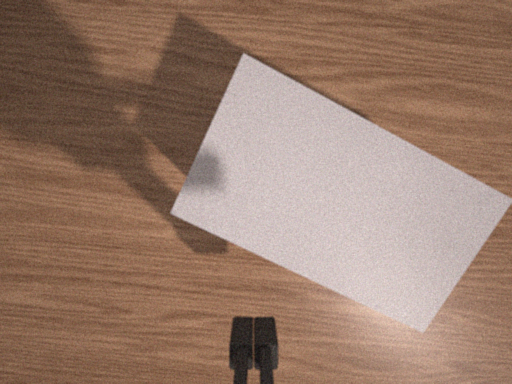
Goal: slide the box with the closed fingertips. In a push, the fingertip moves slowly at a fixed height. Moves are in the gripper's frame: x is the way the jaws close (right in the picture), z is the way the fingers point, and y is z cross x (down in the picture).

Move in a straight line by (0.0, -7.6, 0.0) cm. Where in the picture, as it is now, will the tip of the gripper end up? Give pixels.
(253, 174)

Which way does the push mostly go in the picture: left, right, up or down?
up

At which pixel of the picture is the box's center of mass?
(321, 195)

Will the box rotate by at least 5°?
Yes.
